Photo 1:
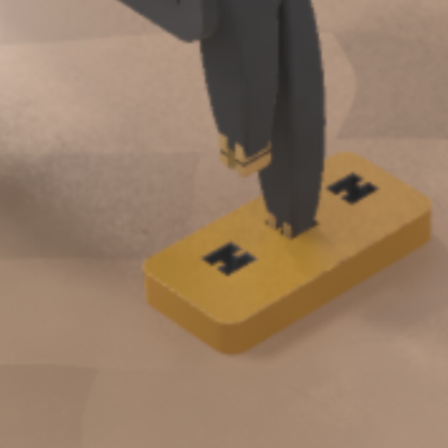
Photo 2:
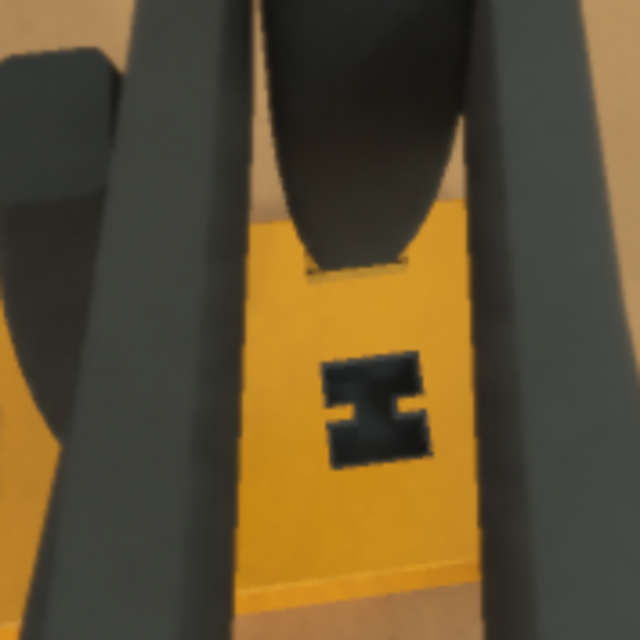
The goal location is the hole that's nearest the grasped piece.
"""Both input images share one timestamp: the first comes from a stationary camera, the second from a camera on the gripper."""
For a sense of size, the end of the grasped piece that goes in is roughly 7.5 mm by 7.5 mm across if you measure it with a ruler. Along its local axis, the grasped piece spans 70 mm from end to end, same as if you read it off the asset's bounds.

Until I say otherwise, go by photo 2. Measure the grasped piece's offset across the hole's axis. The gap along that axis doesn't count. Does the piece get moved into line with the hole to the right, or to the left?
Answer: right
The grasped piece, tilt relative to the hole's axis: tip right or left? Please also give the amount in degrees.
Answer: 0°
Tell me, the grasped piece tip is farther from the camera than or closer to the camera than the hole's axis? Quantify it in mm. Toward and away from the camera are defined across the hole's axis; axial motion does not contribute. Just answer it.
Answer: Farther, 5.1 mm
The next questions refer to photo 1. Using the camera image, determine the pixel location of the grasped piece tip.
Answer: (245,166)
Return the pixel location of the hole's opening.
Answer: (229,258)
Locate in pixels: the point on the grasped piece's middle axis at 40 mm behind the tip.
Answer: (236,7)
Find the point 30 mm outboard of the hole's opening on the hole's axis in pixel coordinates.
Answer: (222,148)
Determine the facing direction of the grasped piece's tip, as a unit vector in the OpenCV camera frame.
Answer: [-0.06, 0.74, 0.67]
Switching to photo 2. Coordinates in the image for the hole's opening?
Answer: (375,408)
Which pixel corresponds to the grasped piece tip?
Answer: (351,236)
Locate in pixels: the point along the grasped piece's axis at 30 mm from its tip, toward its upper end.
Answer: (354,55)
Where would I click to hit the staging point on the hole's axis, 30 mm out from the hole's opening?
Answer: (380,293)
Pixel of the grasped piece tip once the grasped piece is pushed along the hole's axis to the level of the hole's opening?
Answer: (351,347)
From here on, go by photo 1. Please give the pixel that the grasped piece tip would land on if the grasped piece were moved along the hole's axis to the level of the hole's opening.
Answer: (250,266)
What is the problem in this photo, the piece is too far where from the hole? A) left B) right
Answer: B
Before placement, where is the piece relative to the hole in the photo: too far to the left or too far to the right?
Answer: It's too far to the right.
